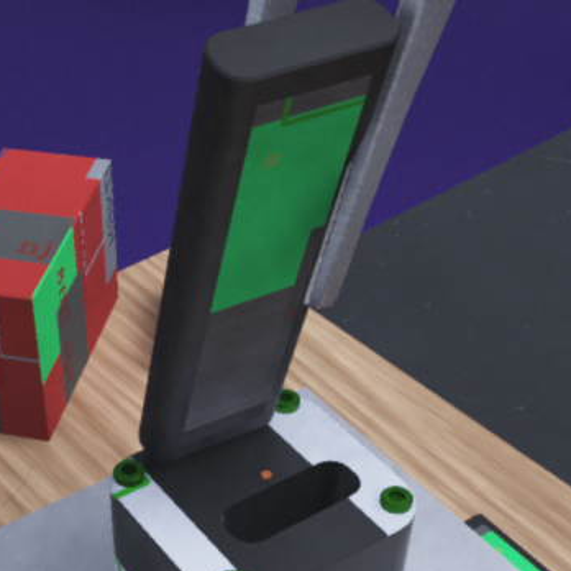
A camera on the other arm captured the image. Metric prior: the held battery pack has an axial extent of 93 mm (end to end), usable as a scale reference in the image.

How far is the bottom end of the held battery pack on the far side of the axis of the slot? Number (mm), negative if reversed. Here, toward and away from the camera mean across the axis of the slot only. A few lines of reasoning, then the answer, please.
Leading end at (206, 424), slot at (292, 500)
Gap along the axis ≈ 3.0 mm
Pushed straight in, it lands at (206, 435)
Its miss has a component of 61.1 px further from the camera
Scale that way ≈ 3.49 px/mm
Offset = 61.1 / 3.49 = 17.5 mm
Answer: +17.5

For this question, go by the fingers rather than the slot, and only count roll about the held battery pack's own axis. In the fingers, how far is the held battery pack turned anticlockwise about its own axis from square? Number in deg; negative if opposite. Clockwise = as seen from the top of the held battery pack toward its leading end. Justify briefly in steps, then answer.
Across its leading end, its midline runs from (144, 448) to (266, 402)
Square in the fingers, that would run from (161, 467) to (248, 384)
So it's rolled about 23° clockwise
Answer: -23

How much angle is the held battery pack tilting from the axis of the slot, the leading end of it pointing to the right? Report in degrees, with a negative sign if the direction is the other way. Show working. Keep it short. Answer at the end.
Leading end at (206, 424)
50 mm back along its center line: (249, 254)
If it were straight, that would be at (208, 209)
The difference has a component of 44.1 px to the right
At about 5.9 px/mm, that's 44.1 / 5.9 = 7.5 mm
Its top leans asin(7.5 / 50) = 9° that way, so its leading end points to the left
Answer: -9

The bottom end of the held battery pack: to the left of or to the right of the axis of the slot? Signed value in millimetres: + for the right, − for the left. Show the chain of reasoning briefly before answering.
Leading end at (206, 424), slot at (292, 500)
Gap along the axis ≈ 3.0 mm
Pushed straight in, it lands at (206, 435)
Its miss has a component of 88.2 px to the left
Scale that way ≈ 5.06 px/mm
Offset = 88.2 / 5.06 = 17.4 mm
Answer: -17.4

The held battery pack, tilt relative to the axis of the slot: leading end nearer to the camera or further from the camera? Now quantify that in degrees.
further, 13°

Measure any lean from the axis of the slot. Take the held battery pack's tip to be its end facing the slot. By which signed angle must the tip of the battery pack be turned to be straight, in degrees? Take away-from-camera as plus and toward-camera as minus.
-13°

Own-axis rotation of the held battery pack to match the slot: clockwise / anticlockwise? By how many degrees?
anticlockwise, 5°
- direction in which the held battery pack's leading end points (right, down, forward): [-0.10, 0.52, 0.85]
